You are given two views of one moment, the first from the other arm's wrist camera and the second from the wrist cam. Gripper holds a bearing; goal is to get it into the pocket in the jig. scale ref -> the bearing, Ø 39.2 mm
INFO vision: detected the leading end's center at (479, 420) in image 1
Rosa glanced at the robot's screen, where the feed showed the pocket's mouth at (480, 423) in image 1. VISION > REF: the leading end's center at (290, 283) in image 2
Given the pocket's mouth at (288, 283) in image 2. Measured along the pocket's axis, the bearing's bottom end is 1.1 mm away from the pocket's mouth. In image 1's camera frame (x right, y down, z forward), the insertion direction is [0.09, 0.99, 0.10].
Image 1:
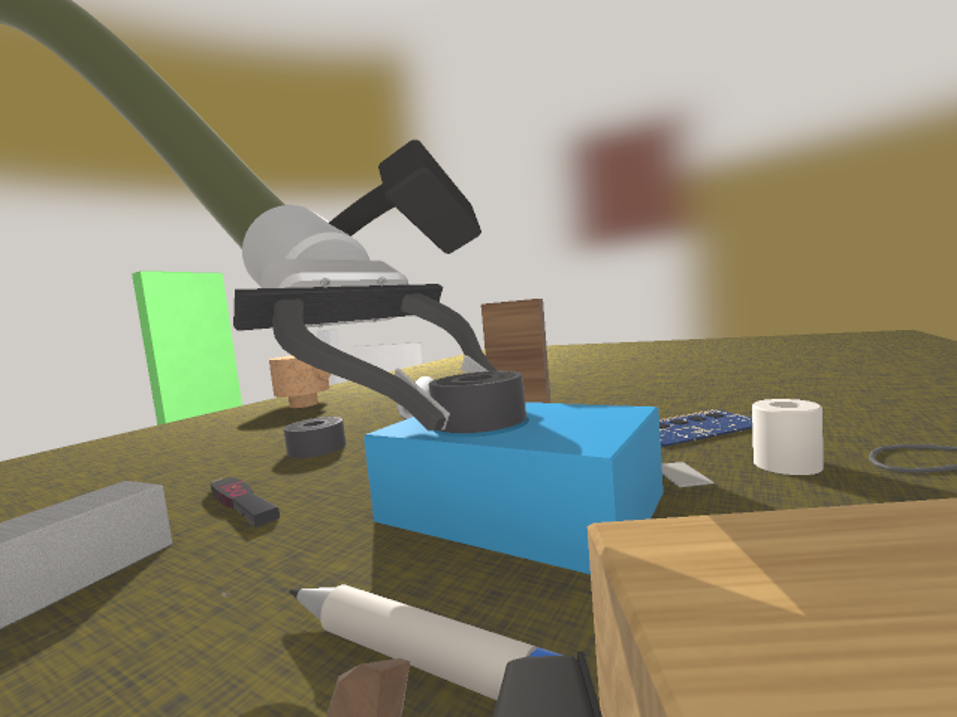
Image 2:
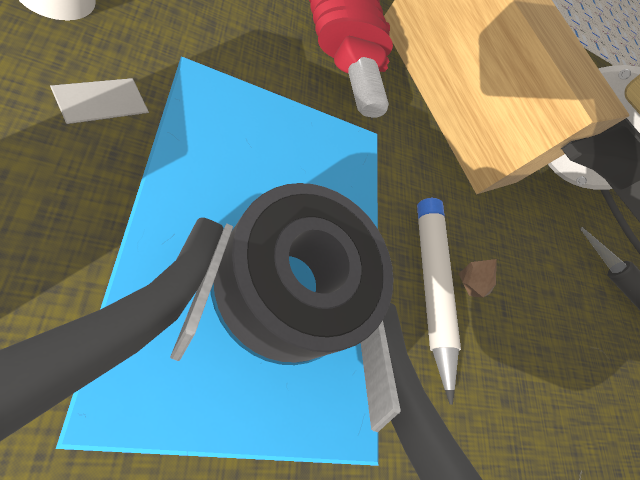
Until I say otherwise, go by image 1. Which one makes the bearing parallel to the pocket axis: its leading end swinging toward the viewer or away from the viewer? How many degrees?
0 degrees
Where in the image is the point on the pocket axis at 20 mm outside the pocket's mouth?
(476, 376)
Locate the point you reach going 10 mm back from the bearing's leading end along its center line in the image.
(477, 397)
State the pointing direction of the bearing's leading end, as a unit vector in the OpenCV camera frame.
[0.10, 0.99, 0.10]
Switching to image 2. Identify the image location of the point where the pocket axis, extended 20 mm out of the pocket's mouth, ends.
(322, 257)
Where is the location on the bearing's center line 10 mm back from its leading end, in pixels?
(305, 271)
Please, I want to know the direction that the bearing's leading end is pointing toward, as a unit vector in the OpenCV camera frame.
[-0.42, 0.38, 0.82]
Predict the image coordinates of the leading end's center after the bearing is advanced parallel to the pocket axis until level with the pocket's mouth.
(288, 284)
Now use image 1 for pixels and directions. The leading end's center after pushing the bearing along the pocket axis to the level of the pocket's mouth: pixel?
(480, 422)
